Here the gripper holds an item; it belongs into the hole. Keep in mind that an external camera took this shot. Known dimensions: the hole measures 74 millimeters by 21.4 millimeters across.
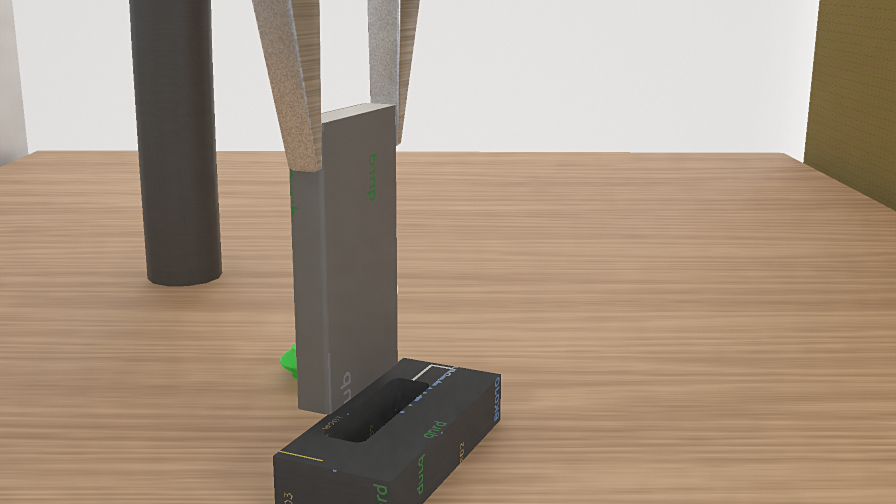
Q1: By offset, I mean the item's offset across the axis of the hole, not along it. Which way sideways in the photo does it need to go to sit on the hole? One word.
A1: right

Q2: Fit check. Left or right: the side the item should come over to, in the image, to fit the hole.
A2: Right

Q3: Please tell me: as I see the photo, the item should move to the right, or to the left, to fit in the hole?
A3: To the right

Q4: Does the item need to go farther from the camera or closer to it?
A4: Closer to the camera, by 7.5 mm.
